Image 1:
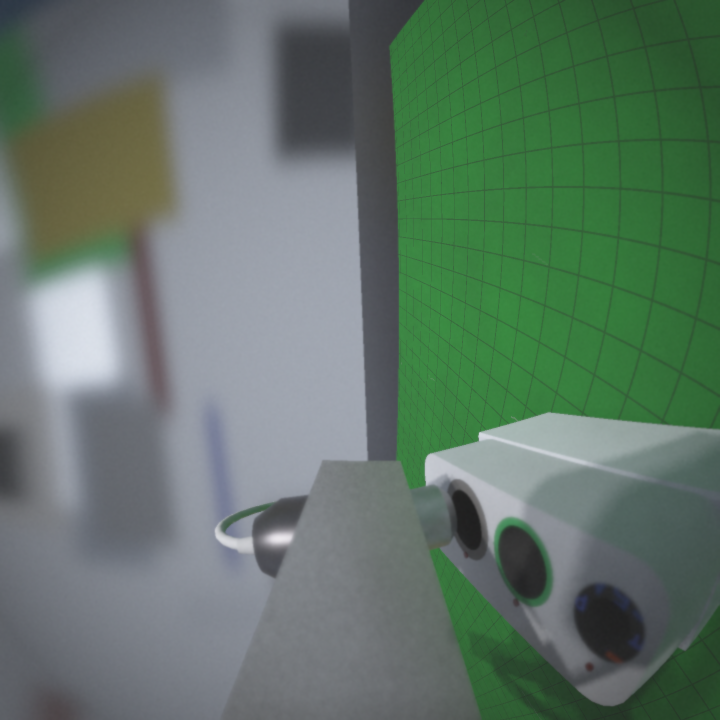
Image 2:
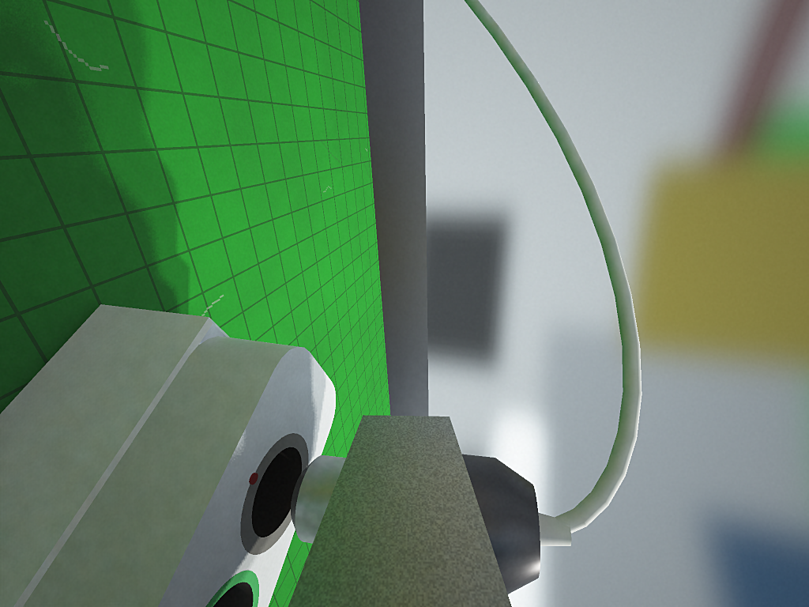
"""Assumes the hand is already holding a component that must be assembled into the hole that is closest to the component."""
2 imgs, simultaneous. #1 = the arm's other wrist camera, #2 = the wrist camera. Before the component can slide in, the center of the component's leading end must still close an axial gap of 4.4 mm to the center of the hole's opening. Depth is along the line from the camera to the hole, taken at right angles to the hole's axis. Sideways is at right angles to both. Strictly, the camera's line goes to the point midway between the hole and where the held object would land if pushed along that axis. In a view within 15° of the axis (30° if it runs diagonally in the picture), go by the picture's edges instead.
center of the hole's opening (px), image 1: [465, 520]
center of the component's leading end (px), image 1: [448, 512]
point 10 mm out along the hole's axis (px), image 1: [430, 531]
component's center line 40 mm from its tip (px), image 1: [290, 542]
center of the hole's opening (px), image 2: [279, 489]
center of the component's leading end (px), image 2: [305, 494]
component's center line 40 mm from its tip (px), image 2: [493, 522]
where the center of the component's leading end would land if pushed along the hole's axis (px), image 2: [287, 490]
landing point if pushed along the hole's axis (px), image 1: [463, 507]
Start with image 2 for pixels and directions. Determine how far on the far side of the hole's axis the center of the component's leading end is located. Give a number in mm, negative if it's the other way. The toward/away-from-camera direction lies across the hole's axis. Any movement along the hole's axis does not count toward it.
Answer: 3.6
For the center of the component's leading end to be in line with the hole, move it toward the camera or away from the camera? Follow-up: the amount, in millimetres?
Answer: toward, 3.6 mm
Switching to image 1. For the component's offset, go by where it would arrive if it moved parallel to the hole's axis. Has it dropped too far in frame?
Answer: No
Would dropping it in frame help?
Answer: Yes
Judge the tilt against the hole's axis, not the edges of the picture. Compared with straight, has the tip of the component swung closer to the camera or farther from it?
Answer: closer
